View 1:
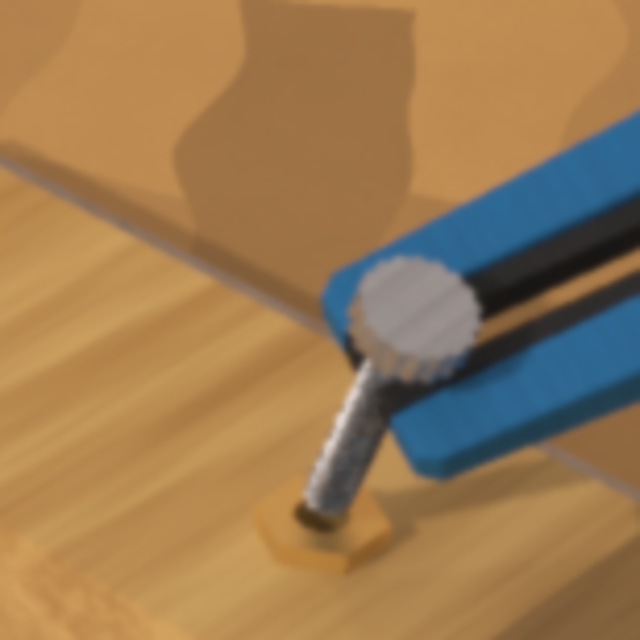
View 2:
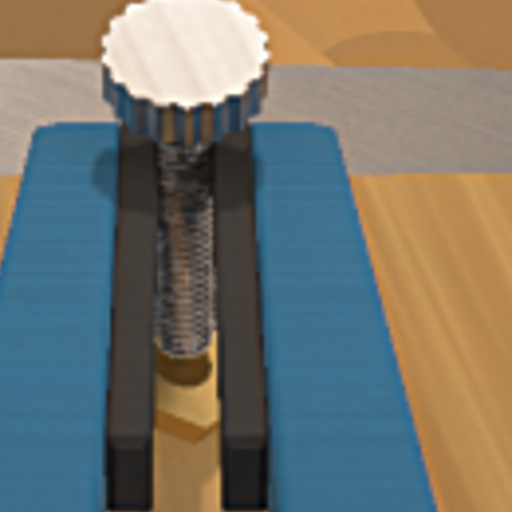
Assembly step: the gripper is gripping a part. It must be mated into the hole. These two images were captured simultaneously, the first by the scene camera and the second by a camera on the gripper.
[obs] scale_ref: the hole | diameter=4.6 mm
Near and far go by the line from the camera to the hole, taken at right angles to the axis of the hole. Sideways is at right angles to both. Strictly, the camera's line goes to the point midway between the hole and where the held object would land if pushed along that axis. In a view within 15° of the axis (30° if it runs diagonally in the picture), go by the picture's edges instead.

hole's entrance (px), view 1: [322, 514]
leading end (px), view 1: [327, 496]
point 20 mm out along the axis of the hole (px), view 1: [342, 305]
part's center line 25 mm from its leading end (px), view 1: [417, 312]
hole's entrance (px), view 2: [179, 358]
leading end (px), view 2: [184, 336]
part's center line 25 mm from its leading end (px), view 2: [185, 55]
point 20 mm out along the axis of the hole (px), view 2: [303, 159]
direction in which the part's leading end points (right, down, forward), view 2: [0.00, 0.69, 0.72]
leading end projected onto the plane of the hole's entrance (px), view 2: [171, 356]
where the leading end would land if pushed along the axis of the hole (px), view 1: [325, 518]

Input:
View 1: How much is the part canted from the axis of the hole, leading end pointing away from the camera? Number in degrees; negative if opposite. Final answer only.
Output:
18

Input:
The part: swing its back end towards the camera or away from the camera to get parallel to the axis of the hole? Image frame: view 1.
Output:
away

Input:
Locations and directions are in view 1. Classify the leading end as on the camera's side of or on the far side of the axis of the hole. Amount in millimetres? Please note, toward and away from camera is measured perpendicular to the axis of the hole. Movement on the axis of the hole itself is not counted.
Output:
camera's side, 0.5 mm

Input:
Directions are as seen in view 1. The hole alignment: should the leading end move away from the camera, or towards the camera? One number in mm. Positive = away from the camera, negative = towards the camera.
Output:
0.5

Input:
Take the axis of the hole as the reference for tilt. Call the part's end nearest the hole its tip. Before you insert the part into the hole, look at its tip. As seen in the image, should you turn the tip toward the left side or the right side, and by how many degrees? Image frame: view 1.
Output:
The right side, 12 degrees

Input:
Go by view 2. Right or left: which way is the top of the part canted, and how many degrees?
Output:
Left, 20 degrees

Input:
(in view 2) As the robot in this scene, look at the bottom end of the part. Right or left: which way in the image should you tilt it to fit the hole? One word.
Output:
left
